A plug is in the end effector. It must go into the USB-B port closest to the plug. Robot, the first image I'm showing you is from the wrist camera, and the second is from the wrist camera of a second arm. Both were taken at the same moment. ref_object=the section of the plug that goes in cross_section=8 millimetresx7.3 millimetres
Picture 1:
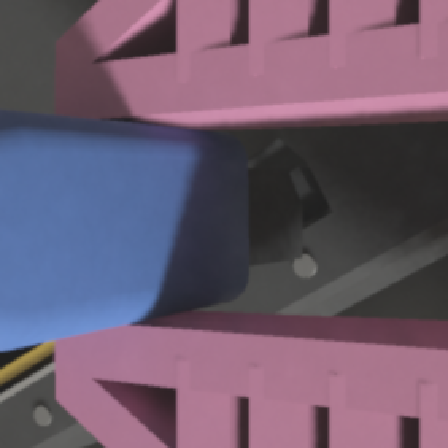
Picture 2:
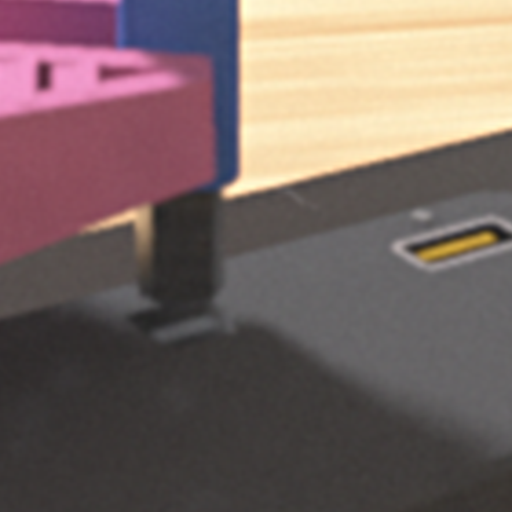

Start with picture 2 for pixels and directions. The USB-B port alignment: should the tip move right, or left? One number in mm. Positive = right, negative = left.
0.4
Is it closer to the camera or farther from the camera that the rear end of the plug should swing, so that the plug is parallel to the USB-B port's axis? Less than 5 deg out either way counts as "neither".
neither
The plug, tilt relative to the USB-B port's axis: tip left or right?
Right
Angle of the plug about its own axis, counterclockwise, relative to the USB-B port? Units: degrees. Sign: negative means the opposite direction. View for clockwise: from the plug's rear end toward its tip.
-29
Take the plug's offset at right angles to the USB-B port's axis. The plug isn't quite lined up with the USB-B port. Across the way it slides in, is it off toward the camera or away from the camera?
away
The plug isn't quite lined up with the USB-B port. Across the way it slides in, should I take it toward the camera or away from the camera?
toward
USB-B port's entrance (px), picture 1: (271, 195)
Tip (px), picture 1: (259, 213)
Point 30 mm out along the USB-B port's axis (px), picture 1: (49, 194)
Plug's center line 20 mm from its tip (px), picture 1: (128, 220)
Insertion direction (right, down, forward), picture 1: [0.53, -0.02, 0.85]
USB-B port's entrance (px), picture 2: (184, 321)
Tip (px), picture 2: (181, 285)
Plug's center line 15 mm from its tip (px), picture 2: (179, 135)
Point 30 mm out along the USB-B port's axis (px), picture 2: (192, 14)
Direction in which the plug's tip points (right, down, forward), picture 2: [-0.02, 0.95, 0.31]
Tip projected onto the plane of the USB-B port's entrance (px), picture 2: (180, 313)
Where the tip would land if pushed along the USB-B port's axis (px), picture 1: (275, 213)
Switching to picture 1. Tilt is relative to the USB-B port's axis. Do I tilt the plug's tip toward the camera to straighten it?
Yes.
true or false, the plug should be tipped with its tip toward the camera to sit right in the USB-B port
true
